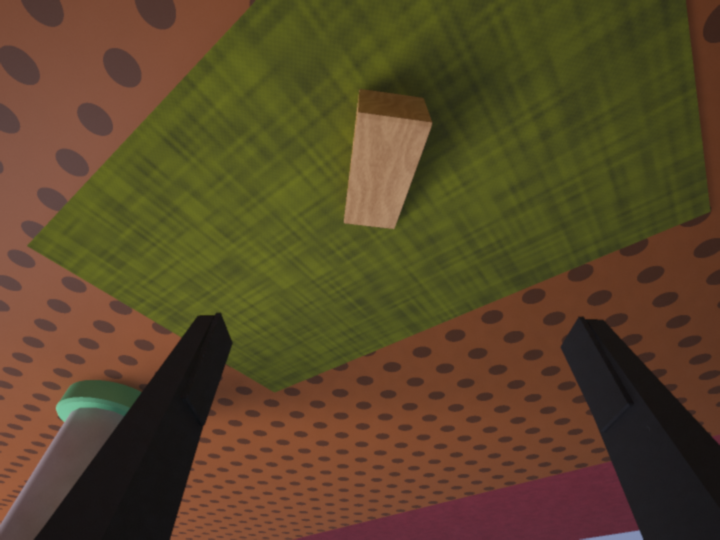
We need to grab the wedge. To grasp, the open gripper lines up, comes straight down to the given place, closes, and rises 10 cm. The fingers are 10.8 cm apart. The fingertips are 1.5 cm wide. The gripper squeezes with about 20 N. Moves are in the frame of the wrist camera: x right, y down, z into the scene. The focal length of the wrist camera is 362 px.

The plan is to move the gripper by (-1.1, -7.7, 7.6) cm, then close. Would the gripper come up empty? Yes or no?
No

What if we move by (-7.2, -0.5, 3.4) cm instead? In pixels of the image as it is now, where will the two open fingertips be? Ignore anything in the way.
(83, 303) and (343, 306)

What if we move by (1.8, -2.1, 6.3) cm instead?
(309, 265) and (530, 267)

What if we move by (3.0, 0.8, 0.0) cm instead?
(321, 352) and (663, 356)

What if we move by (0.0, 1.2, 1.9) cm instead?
(245, 351) and (539, 355)

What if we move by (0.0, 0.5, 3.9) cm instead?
(260, 325) and (515, 328)

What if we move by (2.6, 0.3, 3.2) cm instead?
(319, 323) and (586, 326)

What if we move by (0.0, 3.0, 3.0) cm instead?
(254, 391) and (525, 395)

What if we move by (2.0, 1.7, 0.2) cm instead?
(291, 380) and (628, 385)
